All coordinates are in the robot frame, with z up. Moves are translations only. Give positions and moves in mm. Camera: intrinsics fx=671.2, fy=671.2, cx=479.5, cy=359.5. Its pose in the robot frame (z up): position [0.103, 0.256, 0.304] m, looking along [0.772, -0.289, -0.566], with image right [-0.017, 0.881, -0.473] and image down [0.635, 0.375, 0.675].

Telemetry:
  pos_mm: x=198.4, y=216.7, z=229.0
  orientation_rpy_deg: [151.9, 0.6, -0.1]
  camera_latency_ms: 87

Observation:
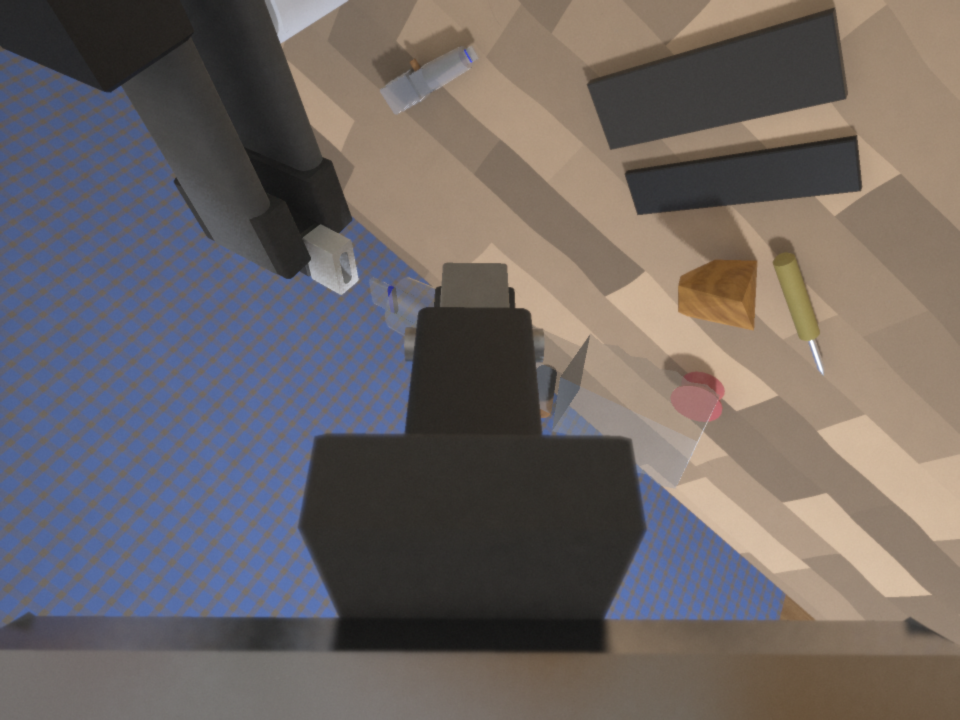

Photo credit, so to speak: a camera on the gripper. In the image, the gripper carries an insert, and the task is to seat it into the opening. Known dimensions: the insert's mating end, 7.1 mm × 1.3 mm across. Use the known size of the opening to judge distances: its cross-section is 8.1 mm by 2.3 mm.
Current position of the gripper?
x=198.4, y=216.7, z=229.0

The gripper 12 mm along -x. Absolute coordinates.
x=186.4, y=216.7, z=229.0
